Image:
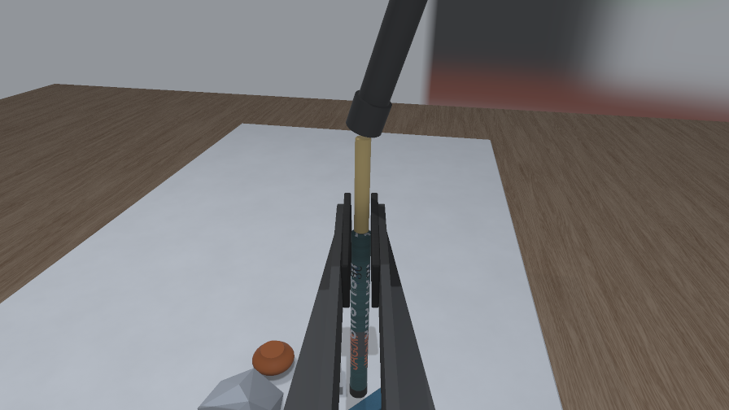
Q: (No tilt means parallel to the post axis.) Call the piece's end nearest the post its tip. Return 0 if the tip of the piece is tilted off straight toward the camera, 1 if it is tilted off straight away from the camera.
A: 1

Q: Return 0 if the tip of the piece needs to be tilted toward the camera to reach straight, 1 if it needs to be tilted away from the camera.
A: 0

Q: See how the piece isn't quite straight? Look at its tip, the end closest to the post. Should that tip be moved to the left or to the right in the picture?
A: Right

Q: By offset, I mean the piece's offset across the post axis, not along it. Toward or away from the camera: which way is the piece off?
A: Toward the camera

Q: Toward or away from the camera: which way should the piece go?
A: Away from the camera

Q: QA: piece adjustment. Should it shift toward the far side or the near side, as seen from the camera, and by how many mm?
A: Far side, 5.0 mm
